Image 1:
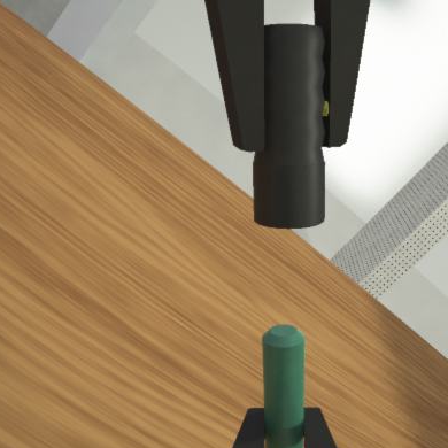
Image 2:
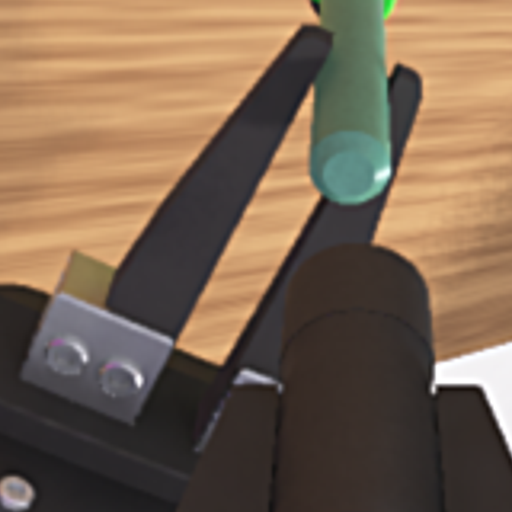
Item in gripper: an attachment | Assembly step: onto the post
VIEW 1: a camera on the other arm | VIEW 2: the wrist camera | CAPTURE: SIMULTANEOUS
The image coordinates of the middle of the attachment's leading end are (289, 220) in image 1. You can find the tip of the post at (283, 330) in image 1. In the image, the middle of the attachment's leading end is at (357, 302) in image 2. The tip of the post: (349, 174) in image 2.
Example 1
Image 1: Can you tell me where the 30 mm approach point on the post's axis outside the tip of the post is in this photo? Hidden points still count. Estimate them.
(282, 185)
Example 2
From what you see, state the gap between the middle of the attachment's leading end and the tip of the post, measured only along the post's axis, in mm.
23.4 mm
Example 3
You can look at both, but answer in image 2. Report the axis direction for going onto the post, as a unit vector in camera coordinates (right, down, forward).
[-0.01, -0.35, 0.94]
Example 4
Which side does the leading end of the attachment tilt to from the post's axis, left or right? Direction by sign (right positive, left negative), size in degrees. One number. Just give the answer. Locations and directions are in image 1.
0
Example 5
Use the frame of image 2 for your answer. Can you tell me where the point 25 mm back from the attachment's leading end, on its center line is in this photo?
(357, 476)
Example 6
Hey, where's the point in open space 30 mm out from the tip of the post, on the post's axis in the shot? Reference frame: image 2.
(346, 333)
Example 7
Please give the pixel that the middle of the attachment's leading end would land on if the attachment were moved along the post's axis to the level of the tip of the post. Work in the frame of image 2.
(358, 183)
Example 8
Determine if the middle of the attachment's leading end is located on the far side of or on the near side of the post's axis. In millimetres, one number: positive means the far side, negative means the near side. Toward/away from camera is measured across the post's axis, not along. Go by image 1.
-0.5
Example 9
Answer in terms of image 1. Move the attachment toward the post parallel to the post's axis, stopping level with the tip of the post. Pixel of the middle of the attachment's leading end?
(289, 331)
